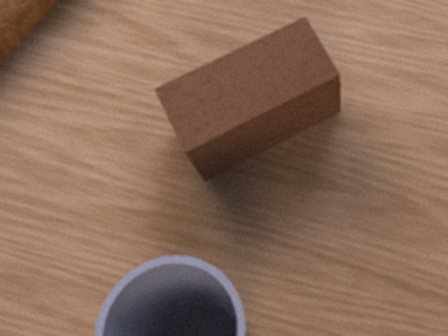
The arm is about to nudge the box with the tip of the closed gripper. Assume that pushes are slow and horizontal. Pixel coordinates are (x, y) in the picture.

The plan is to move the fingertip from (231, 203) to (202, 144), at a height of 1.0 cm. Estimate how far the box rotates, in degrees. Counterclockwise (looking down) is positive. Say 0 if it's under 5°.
-24
